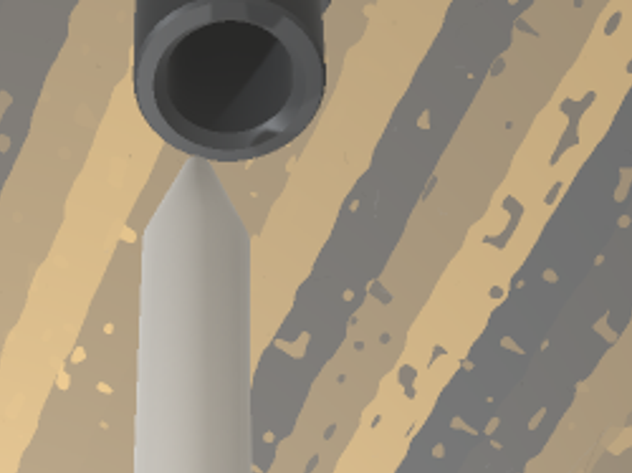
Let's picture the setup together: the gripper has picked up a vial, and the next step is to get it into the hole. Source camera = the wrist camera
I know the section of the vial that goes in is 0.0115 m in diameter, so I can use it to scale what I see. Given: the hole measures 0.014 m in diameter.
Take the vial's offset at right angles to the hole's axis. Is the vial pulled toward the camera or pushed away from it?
pushed
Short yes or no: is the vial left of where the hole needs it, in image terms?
Yes
